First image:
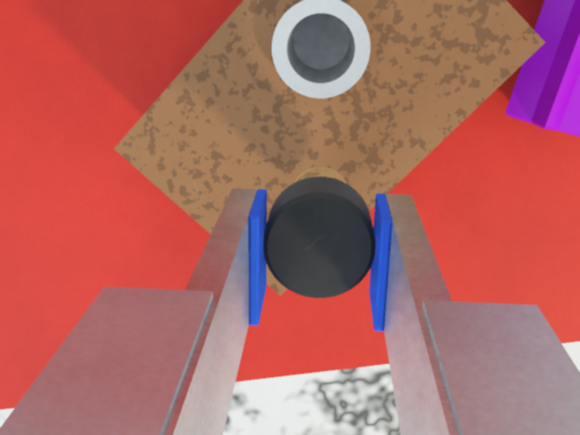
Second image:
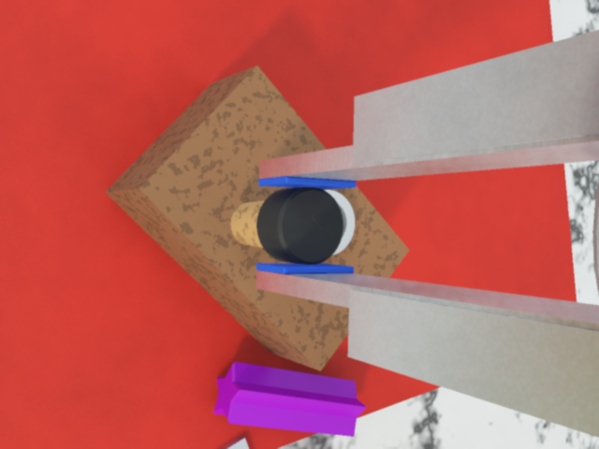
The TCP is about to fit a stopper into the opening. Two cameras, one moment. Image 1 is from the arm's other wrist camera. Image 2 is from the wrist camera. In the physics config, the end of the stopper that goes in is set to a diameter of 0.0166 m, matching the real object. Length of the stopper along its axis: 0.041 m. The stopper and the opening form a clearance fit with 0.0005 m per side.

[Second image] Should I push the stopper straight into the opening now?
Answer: No. Shift the stopper 1 mm up in the image and 37 mm farther from the camera. Then push it straight in.

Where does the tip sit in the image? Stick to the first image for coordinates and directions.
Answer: (320, 194)

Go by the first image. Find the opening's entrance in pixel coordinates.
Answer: (320, 48)

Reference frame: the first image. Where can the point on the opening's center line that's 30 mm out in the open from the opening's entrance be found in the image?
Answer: (320, 57)

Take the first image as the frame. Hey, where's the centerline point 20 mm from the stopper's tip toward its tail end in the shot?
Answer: (319, 217)

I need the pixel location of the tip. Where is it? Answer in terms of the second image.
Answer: (250, 223)

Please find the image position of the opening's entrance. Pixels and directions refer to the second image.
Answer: (328, 222)

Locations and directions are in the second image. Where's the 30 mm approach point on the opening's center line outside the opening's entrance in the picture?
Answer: (376, 224)

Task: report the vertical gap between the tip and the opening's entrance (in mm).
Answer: 7

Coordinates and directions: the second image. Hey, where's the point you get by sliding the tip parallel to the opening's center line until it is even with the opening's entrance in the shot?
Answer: (241, 223)

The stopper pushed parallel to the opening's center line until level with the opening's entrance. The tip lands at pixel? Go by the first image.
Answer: (320, 187)

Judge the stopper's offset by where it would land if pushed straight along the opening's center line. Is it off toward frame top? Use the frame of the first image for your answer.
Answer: No

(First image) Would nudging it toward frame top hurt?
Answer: No
